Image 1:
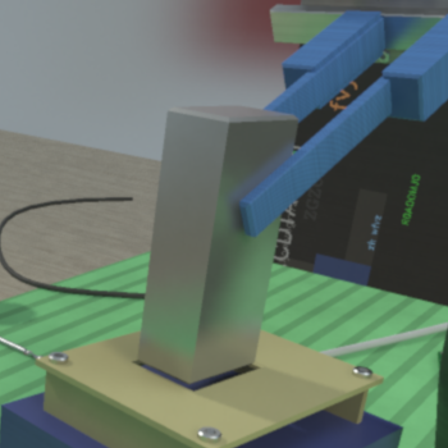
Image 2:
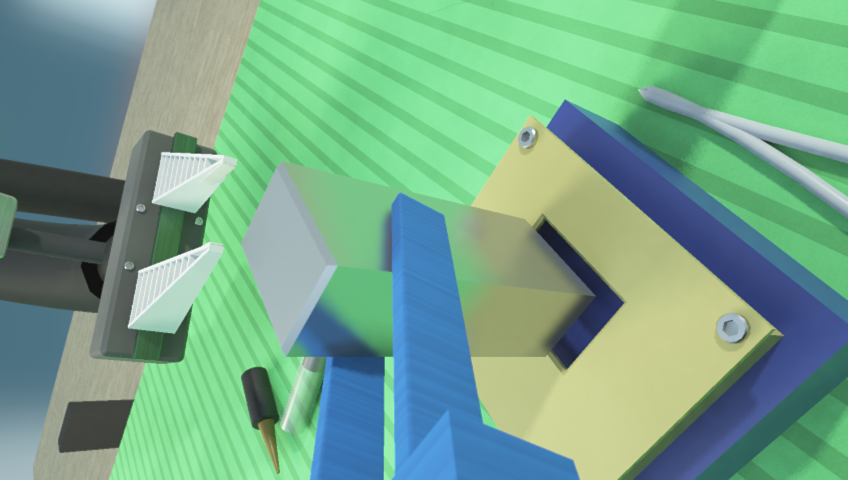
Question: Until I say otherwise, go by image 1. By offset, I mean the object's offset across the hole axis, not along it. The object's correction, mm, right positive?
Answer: 1 mm
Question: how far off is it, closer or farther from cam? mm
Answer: closer, 4 mm
